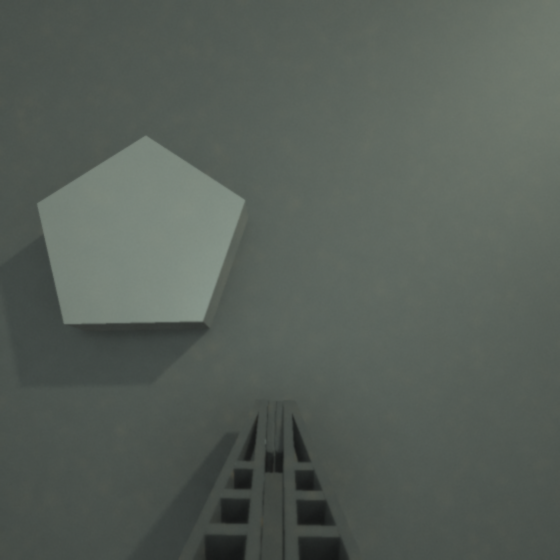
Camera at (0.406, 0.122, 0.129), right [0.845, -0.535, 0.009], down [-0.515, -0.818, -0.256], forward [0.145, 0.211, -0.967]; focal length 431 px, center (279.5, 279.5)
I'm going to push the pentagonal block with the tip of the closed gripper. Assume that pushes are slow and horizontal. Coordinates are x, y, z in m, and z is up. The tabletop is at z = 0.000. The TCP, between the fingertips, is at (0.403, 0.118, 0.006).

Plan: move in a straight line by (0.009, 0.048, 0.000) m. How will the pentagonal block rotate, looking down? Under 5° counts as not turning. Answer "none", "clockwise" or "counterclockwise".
counterclockwise

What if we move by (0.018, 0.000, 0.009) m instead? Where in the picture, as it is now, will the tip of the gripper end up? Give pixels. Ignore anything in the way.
(333, 373)

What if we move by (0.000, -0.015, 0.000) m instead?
(304, 458)

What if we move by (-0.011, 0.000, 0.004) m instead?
(240, 434)

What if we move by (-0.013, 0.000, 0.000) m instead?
(233, 438)
